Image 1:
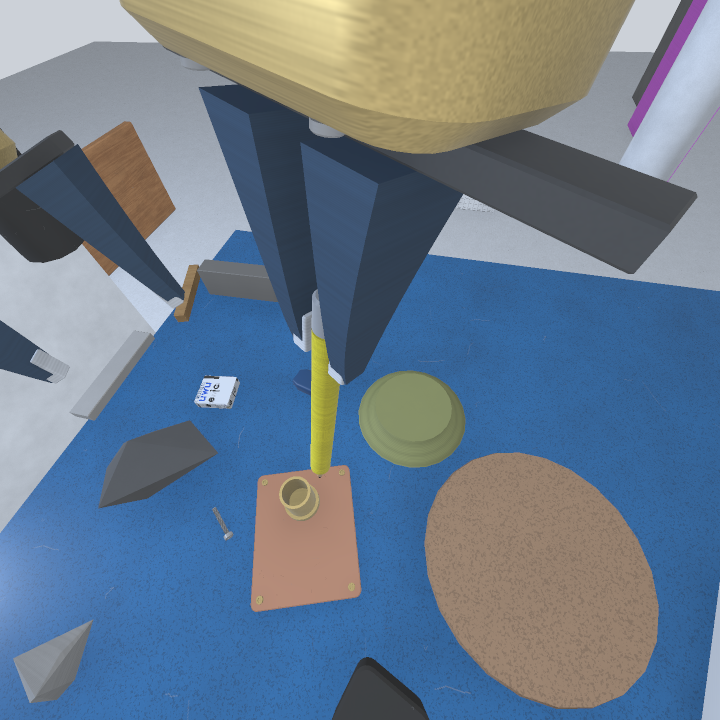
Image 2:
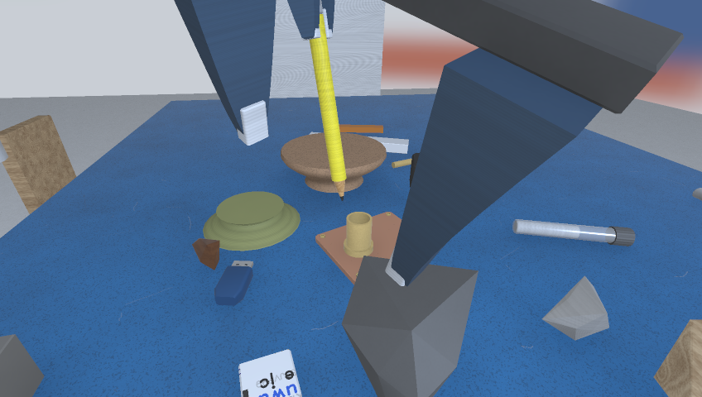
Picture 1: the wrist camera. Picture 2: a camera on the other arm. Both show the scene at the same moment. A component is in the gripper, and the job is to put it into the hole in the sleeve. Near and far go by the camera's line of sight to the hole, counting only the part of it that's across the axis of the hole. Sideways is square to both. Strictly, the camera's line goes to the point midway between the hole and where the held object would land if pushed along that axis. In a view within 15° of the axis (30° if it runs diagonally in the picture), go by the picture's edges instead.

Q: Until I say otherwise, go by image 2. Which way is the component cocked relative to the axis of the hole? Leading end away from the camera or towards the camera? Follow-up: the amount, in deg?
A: Towards, 6°

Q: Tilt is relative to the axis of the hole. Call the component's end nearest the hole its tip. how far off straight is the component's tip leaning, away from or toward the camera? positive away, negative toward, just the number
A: -6°

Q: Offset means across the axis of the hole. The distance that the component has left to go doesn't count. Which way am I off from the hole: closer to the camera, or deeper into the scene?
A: Deeper into the scene.

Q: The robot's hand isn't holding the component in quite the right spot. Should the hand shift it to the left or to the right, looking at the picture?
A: It should shift it to the right.

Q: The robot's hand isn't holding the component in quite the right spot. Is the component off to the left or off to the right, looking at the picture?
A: It's off to the left.
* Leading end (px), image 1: x=319, y=477
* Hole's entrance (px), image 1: x=294, y=492
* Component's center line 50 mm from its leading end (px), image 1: x=322, y=439
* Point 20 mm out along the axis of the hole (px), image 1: x=287, y=483
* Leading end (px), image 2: x=342, y=200
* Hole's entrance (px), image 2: x=359, y=218
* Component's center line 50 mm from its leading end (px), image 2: x=332, y=136
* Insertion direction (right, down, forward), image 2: [-0.01, 0.88, 0.48]
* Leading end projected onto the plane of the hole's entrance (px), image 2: x=342, y=210
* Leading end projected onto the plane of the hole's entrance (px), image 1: x=321, y=480
